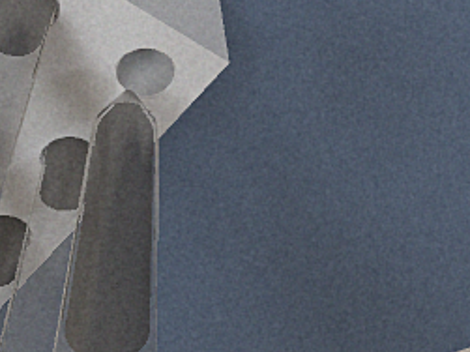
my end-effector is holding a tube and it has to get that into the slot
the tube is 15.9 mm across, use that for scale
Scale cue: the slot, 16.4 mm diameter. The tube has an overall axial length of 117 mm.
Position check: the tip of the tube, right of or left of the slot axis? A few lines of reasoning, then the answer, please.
Tip at [128, 96], slot at [145, 74]
Gap along the axis ≈ 12.1 mm
Pushed straight in, it lands at [130, 67]
Its miss has a component of 15.1 px left
Scale that way ≈ 3.58 px/mm
Offset = 15.1 / 3.58 = 4.2 mm
So: Left
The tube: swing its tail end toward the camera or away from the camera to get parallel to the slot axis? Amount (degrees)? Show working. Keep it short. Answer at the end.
If it were straight, the tube would be seen about 40° from end-on
It's seen about 34° from end-on
Its tail end leans 40 - 34 = 6° toward the camera, so its tip points away from the camera
So: 6° away
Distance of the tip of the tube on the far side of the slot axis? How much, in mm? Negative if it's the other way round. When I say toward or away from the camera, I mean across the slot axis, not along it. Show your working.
Tip at [128, 96], slot at [145, 74]
Gap along the axis ≈ 12.1 mm
Pushed straight in, it lands at [130, 67]
Its miss has a component of 6.5 px toward the camera
Scale that way ≈ 2.9 px/mm
Offset = 6.5 / 2.9 = 2.2 mm
So: -2.2
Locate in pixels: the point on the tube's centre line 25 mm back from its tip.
[122, 161]
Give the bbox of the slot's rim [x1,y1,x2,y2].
[116, 50, 174, 97]
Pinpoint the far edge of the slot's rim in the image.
[143, 97]
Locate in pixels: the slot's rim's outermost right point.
[174, 75]
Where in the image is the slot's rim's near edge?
[146, 50]
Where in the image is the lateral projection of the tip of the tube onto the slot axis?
[144, 103]
